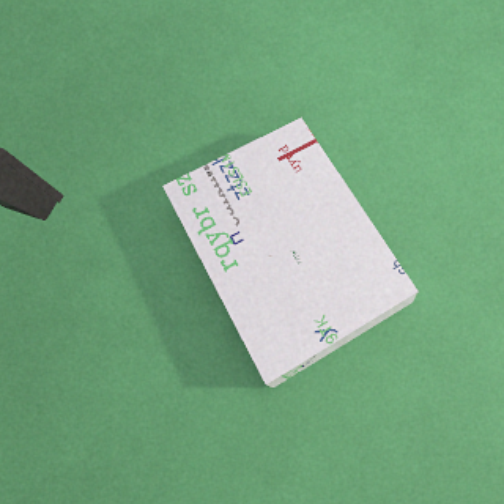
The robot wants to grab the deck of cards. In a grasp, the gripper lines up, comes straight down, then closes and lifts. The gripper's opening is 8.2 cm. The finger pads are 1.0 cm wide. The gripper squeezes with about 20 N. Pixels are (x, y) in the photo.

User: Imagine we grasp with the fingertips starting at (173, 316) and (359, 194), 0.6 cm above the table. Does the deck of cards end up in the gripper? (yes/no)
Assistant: yes
